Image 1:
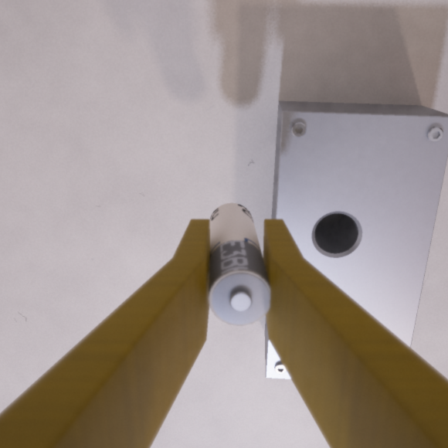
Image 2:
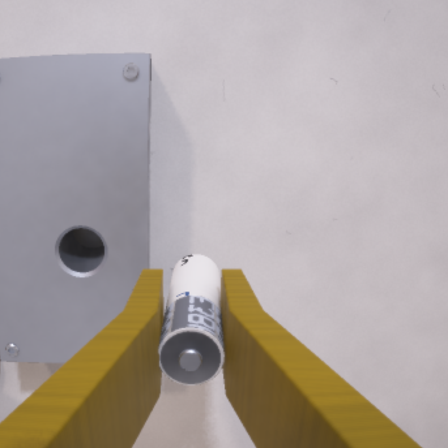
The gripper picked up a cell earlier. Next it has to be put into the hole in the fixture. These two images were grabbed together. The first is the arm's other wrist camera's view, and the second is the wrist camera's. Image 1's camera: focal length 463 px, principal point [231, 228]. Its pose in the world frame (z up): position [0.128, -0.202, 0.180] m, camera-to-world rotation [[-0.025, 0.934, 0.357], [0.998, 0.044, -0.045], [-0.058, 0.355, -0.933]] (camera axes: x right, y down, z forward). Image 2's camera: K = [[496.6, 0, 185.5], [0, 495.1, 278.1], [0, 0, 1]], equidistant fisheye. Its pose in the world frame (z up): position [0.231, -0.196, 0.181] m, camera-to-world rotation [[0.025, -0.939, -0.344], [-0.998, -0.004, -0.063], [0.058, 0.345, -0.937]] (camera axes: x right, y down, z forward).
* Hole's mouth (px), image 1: [336, 235]
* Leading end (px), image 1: [231, 223]
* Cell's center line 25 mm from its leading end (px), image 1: [235, 254]
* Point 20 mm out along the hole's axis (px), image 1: [347, 259]
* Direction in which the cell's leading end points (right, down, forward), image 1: [-0.04, -0.35, 0.94]
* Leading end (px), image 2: [196, 276]
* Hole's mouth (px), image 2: [81, 251]
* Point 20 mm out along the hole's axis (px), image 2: [71, 272]
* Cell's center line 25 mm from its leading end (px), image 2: [193, 310]
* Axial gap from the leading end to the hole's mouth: 7.7 mm
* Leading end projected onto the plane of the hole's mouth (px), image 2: [194, 268]
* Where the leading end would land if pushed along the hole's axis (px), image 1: [232, 215]
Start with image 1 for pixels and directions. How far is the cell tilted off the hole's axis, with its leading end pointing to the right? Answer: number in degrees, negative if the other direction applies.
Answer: -6
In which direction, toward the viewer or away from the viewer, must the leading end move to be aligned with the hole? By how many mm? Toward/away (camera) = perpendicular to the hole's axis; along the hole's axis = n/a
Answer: 12.3 mm away
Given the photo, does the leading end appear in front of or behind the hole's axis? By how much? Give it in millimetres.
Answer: 12.3 mm in front
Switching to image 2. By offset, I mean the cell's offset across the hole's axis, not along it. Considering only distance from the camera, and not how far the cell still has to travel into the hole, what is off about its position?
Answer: It is too far from the camera
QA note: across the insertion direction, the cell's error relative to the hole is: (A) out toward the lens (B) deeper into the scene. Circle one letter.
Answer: B
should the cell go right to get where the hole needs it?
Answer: no
